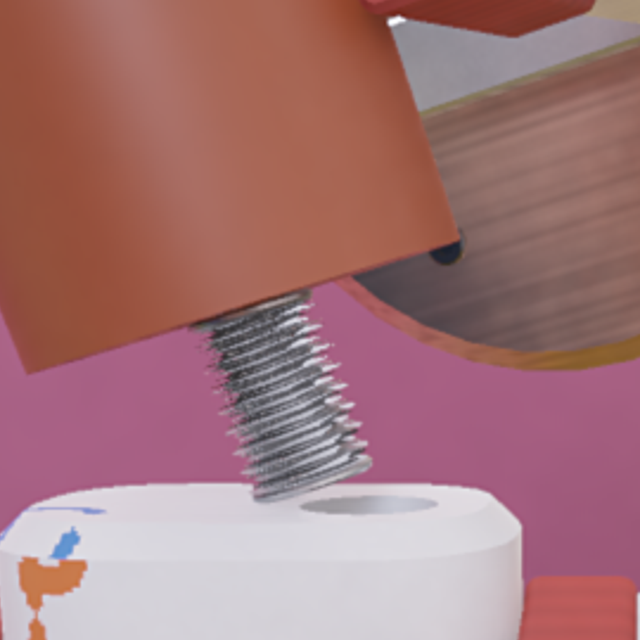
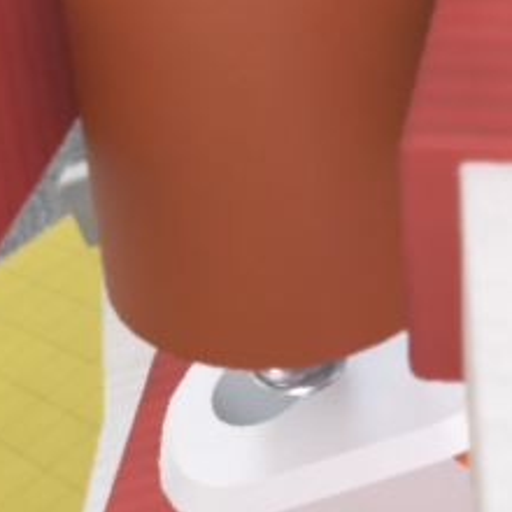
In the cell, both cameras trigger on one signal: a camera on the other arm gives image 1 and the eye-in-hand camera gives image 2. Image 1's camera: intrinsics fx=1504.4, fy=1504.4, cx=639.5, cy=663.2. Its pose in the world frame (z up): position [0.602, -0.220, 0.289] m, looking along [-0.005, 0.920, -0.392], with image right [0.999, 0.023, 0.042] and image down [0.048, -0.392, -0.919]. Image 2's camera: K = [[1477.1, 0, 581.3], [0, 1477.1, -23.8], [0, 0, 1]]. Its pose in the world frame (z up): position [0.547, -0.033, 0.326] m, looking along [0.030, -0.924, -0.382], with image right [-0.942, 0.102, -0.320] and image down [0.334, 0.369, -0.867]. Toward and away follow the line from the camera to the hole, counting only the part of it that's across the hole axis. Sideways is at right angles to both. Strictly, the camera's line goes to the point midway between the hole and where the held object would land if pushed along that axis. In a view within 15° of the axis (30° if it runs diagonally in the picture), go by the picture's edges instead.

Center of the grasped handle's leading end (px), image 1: [314, 483]
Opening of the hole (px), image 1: [369, 504]
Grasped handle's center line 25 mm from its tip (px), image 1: [161, 67]
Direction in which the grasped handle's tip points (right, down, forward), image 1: [0.29, 0.92, 0.28]
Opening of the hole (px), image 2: [262, 383]
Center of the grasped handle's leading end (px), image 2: [298, 363]
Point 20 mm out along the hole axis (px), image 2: [159, 197]
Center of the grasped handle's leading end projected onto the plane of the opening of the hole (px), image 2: [303, 374]
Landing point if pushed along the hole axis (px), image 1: [315, 503]
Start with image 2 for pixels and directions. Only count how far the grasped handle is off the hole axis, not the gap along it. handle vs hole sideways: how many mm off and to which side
3 mm, right
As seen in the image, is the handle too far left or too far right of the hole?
Too far right
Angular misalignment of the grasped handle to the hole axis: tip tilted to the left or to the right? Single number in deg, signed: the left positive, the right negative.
+17
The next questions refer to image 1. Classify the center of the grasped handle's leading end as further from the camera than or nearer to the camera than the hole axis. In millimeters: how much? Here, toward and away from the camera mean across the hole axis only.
Further, 1 mm
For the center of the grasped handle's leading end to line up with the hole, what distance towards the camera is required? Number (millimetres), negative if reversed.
+1
